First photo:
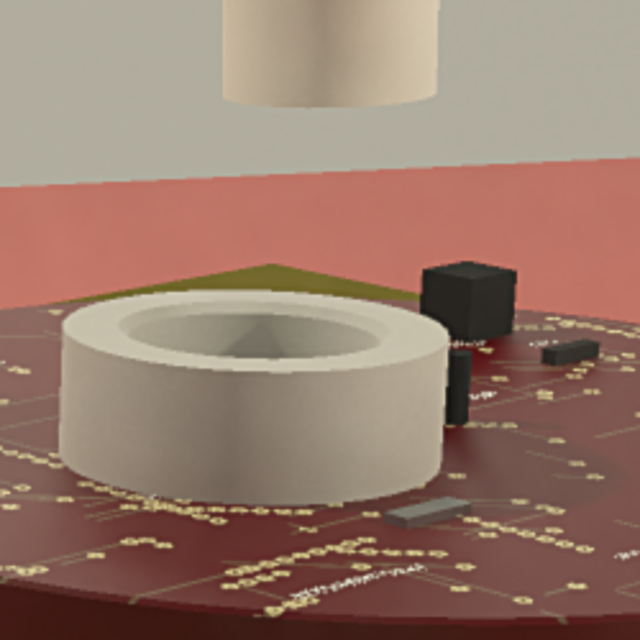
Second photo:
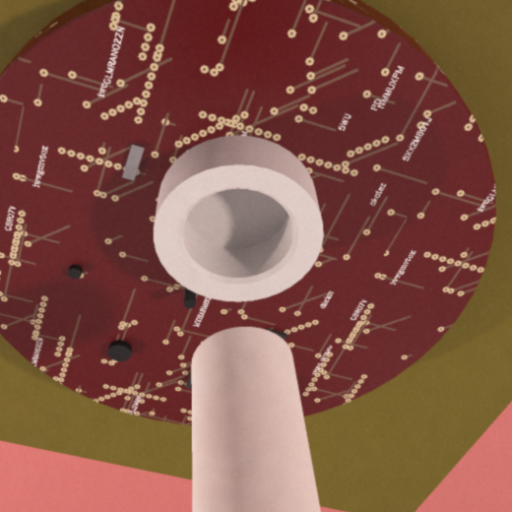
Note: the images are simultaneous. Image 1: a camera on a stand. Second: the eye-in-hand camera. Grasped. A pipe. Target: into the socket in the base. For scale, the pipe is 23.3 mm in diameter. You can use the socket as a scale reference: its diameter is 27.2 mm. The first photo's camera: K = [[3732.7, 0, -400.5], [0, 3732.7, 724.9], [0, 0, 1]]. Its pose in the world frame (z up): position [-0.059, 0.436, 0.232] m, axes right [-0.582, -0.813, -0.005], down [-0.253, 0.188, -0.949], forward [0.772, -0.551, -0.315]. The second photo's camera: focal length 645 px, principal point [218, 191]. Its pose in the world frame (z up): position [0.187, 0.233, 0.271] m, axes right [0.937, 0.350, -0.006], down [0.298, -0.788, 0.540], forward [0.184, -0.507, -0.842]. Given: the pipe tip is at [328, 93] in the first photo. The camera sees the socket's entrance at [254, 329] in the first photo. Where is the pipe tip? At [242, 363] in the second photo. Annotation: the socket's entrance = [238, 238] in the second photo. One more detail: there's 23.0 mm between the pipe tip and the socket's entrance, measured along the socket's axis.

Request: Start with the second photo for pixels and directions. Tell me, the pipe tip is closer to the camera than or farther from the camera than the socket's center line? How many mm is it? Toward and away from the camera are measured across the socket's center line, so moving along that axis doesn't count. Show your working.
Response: The second photo: tip at [242, 363], socket at [238, 238]
The first photo: tip at [328, 93], socket at [254, 329]
Let g be the gap along the axis, d the offset away from the second photo's camera, and s the offset to the right in the second photo
s ≈ 0.0 mm
In the second photo it looks 28.8 mm out along the axis: 0.6 g + 0.8 d = 28.8
In the first photo it looks 26.2 mm out along the axis: 0.98 g + 0.2 d + 0.08 s = 26.2
Solving: g = 22.9 mm, d = 18.8 mm
So: 18.8 mm farther
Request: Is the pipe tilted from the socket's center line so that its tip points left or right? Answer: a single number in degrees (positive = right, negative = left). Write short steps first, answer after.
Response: Tip at [242, 363]
30 mm back along its center line: [253, 484]
If it were straight, that would be at [246, 483]
The difference has a component of 7.3 px right
At about 5.25 px/mm, that's 7.3 / 5.25 = 1.4 mm
Its back end leans asin(1.4 / 30) = 3° that way, so its tip points left
So: -3
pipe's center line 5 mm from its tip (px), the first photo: [329, 48]
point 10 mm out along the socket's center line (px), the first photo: [258, 238]
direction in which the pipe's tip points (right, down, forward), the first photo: [0.04, 0.96, 0.29]
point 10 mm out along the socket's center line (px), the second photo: [239, 264]
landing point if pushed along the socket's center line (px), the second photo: [240, 295]
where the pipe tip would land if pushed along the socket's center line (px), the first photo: [317, 298]
